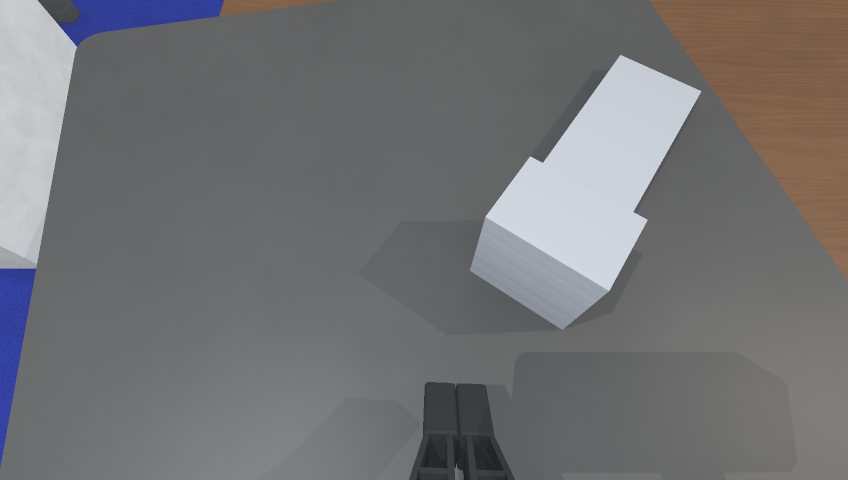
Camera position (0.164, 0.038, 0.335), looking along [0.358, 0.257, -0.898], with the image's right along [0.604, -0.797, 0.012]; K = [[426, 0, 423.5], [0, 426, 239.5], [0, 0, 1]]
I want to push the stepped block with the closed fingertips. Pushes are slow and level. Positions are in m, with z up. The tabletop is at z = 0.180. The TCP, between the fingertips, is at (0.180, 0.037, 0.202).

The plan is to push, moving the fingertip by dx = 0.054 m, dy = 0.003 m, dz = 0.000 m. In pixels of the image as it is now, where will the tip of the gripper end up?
(539, 259)

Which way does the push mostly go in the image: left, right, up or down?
up

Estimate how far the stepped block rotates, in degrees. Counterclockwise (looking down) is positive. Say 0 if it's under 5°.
0
